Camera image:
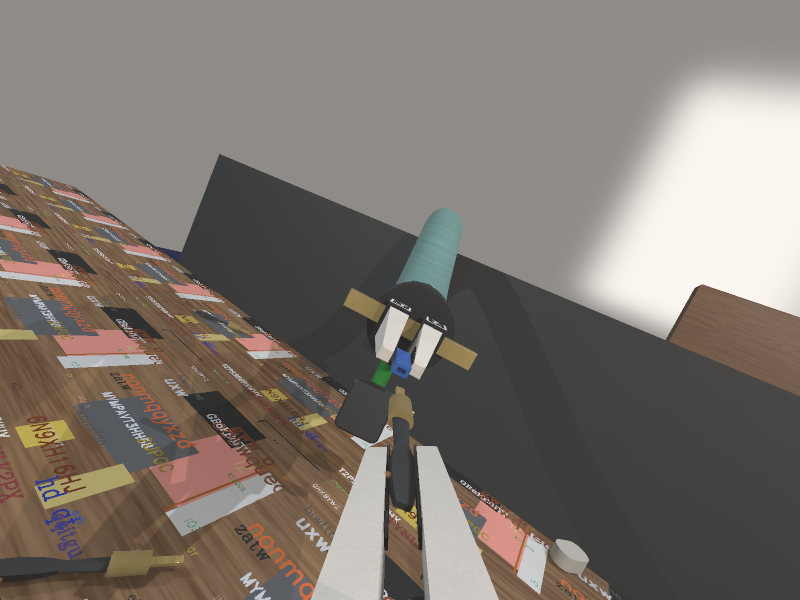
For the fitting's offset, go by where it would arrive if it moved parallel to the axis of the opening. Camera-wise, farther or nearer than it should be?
Farther
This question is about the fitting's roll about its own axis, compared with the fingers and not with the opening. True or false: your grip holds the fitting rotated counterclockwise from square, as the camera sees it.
False
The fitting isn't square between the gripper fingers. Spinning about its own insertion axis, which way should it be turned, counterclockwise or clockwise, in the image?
counterclockwise
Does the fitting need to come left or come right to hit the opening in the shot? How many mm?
Right, 0.8 mm
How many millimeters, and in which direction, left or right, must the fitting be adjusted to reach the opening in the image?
0.8 mm, right
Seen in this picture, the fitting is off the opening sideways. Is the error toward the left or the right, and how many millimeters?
Toward the left, 0.8 mm
